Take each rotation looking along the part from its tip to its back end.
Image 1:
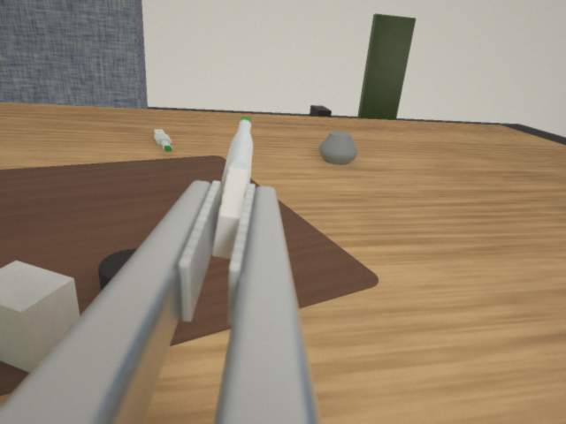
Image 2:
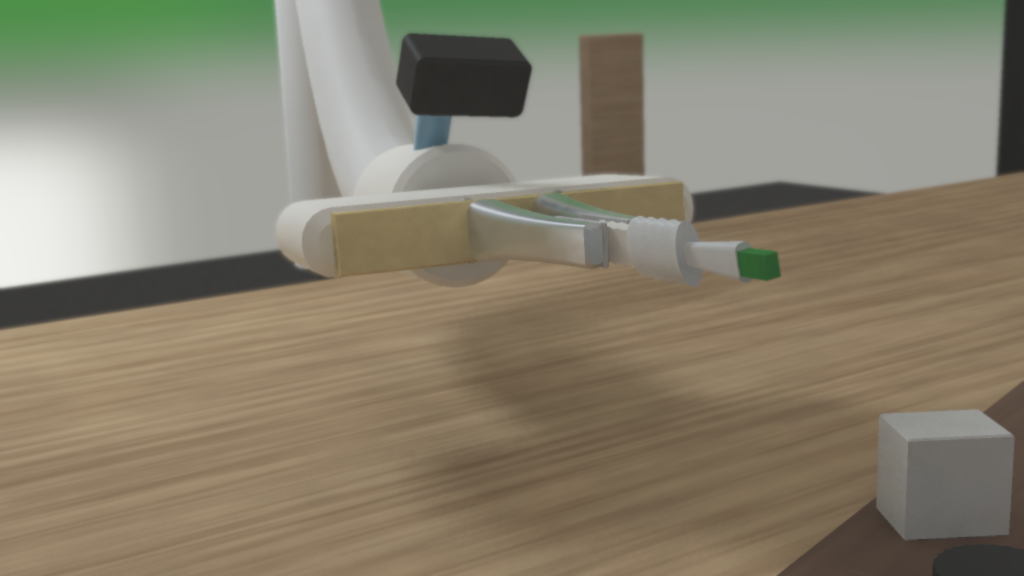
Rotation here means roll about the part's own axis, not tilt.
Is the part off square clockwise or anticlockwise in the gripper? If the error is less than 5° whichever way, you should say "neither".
Anticlockwise

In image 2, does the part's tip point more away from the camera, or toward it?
Toward
